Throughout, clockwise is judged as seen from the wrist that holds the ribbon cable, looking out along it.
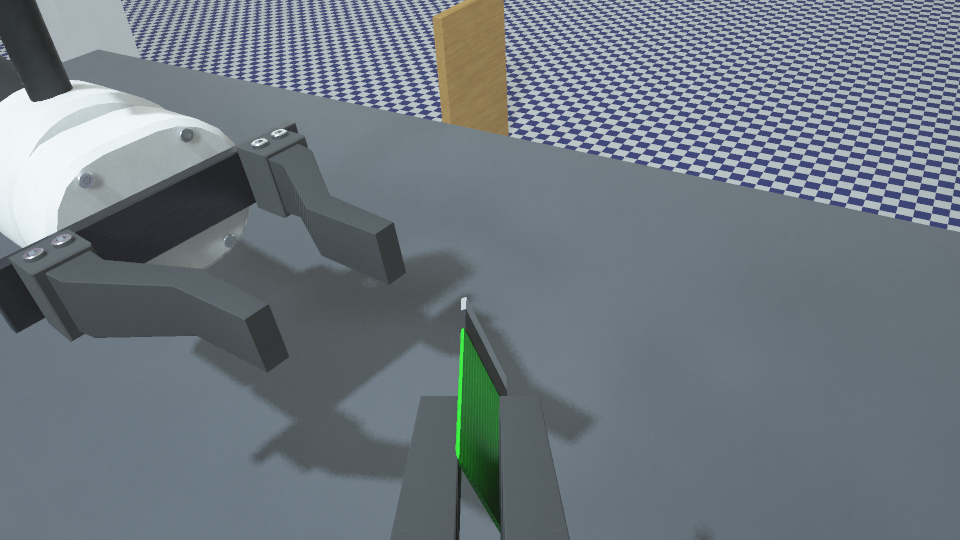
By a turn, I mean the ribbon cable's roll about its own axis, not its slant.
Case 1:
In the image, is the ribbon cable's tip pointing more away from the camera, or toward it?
away

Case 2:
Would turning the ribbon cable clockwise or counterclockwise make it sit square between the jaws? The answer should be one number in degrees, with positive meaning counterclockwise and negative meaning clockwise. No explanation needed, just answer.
-21.5

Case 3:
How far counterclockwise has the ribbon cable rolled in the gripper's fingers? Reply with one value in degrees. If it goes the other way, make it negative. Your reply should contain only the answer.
+21.5
